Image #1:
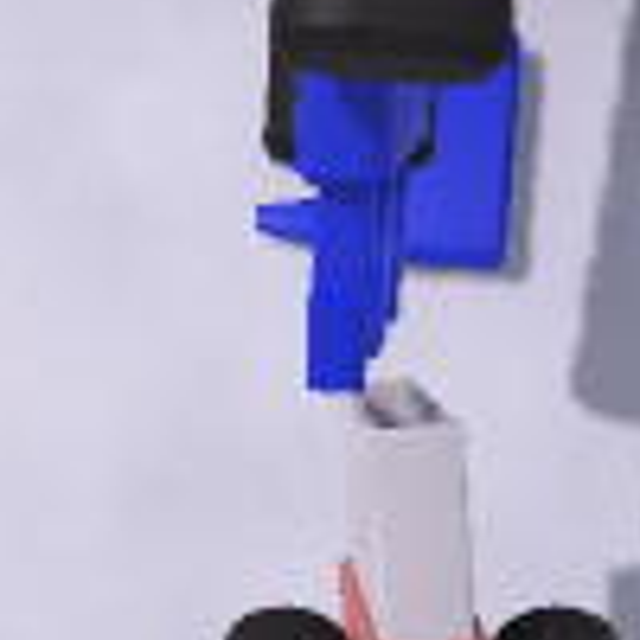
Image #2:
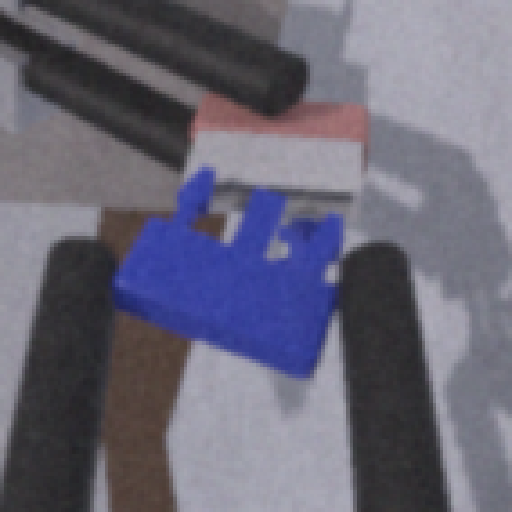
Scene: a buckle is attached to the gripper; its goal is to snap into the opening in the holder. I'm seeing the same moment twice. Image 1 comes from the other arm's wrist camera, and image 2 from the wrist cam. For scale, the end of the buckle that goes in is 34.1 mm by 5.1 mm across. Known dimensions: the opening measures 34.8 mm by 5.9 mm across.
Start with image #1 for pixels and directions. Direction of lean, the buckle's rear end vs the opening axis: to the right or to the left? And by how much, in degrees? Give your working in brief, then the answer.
Leading end at [356, 350]
20 mm back along its center line: [368, 149]
If it were straight, that would be at [342, 147]
The difference has a component of 26.7 px to the right
At about 10.37 px/mm, that's 26.7 / 10.37 = 2.6 mm
Its rear end leans asin(2.6 / 20) = 7° that way, so its leading end points to the left
So: Right, 7 degrees

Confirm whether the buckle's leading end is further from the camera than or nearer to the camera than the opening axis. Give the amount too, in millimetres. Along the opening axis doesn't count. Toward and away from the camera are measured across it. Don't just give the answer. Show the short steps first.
Image #1: leading end at [356, 350], opening at [393, 401]
Image #2: leading end at [270, 199], opening at [272, 199]
Let g be the gap along the axis, d the offset away from image #1's camera, and s the offset to the right in image #1
s ≈ -3.3 mm
In image #1 it looks 5.3 mm out along the axis: 0.99 g + 0.13 d = 5.3
In image #2 it looks -0.4 mm across the axis (right is positive): 1.0 d + 0.02 s = -0.4
Solving: g = 5.4 mm, d = -0.3 mm
So: Nearer, 0.3 mm

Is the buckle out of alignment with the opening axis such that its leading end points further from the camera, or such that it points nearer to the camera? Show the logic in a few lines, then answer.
If it were straight, the buckle would be seen about 84° from end-on
It's seen about 75° from end-on
Its rear end leans 84 - 75 = 9° nearer to the camera, so its leading end points further from the camera
So: Further

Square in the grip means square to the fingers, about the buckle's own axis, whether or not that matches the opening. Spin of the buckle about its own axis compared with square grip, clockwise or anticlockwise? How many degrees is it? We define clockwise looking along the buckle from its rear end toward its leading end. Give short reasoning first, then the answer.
Across its leading end, its midline runs from [330, 347] to [382, 352]
Square in the fingers, that would run from [330, 349] to [382, 351]
So it's rolled about 11° clockwise
So: Clockwise, 11 degrees

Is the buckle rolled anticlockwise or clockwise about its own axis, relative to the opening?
Clockwise

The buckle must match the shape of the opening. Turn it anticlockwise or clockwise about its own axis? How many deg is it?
Anticlockwise, 12 degrees
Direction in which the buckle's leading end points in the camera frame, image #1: [-0.07, 0.93, 0.36]
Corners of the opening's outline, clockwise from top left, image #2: [189, 180], [356, 193], [353, 217], [189, 204]
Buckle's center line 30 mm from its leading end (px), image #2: [225, 302]
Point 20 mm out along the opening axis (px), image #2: [262, 255]
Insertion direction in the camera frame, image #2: [0.13, -0.54, 0.83]
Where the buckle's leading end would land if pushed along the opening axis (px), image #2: [272, 185]
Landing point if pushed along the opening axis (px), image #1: [360, 404]
